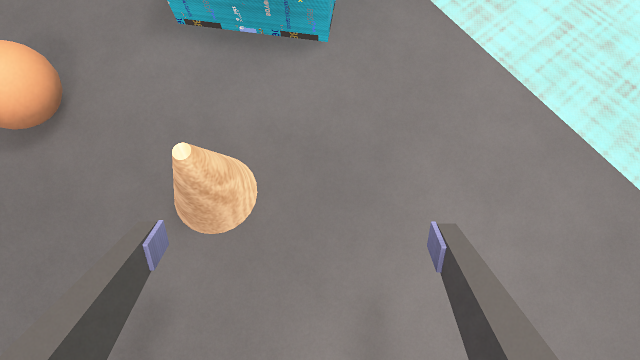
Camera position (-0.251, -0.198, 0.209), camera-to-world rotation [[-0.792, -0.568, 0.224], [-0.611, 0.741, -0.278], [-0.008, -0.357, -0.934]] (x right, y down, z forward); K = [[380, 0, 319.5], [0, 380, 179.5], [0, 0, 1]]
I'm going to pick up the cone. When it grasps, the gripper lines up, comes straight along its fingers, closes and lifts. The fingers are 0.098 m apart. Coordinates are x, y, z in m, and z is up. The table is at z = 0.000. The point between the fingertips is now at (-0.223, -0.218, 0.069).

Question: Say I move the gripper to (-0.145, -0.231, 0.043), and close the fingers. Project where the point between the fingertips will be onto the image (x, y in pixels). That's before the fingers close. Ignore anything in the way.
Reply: (193, 128)

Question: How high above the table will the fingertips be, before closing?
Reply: 0.043 m

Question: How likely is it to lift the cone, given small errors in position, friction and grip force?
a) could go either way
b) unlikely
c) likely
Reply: c

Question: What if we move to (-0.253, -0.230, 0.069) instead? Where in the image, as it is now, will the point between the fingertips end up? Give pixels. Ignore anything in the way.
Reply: (381, 254)

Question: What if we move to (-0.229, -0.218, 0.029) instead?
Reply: (311, 258)

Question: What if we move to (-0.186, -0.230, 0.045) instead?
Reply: (253, 176)

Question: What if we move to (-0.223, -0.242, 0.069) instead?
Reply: (336, 184)

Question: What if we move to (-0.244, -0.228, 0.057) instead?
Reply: (354, 251)

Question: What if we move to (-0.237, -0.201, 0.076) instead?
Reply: (295, 292)

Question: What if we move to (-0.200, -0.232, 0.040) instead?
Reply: (281, 193)
